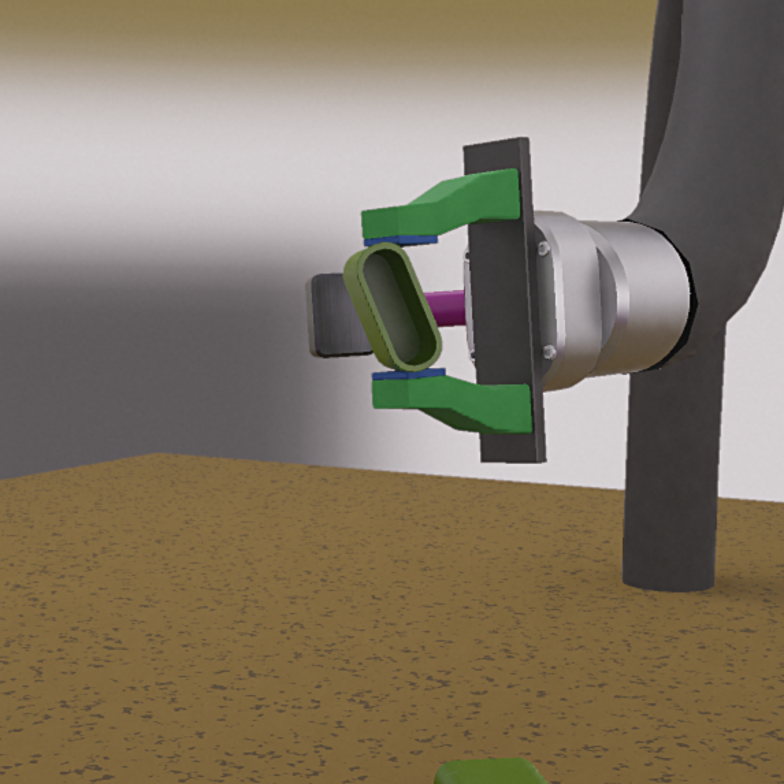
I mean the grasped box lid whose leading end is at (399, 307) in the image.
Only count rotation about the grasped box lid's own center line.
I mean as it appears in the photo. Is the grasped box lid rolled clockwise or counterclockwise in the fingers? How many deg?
19.3° counterclockwise
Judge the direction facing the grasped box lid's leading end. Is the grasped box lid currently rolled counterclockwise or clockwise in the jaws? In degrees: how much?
19.3° counterclockwise
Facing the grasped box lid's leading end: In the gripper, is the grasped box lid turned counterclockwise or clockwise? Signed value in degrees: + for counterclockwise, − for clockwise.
19.3
